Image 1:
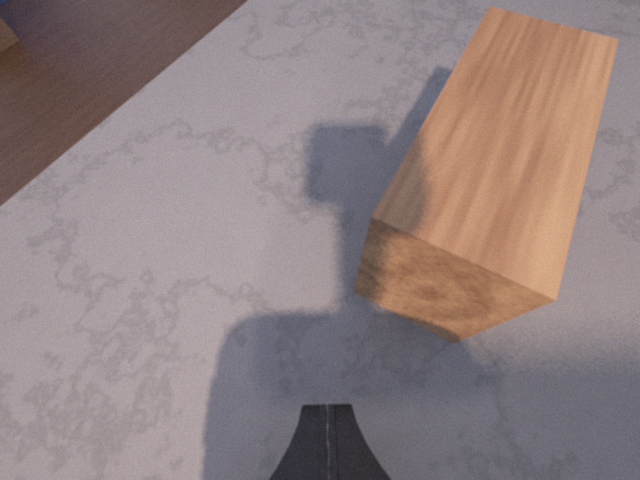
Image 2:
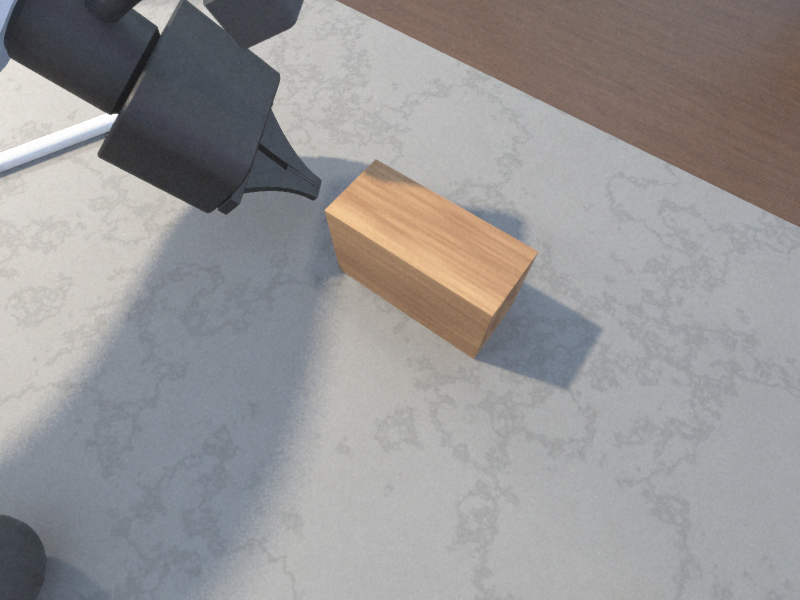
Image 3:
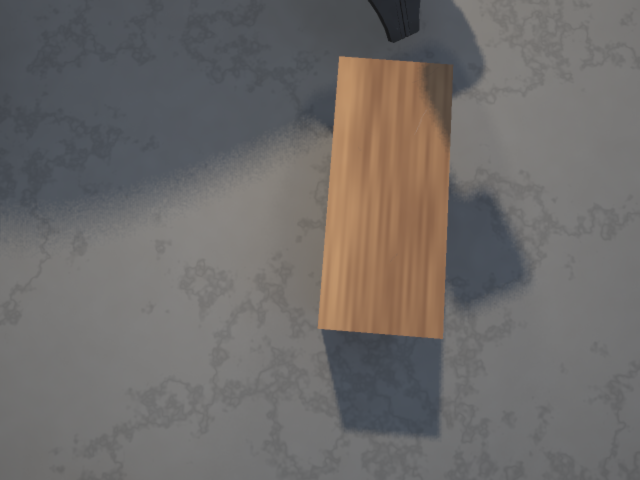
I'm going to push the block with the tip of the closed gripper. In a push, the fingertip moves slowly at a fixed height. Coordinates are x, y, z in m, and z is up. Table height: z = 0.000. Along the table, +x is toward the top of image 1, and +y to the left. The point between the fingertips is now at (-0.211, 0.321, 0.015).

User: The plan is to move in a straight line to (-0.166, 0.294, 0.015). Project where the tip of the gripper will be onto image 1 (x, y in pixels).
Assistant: (395, 276)

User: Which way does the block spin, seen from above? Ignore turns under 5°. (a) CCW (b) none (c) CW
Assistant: b

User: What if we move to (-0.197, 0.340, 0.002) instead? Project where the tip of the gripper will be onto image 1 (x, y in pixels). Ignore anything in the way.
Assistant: (276, 366)

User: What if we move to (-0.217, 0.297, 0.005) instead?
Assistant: (398, 429)

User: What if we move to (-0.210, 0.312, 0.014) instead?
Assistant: (353, 407)
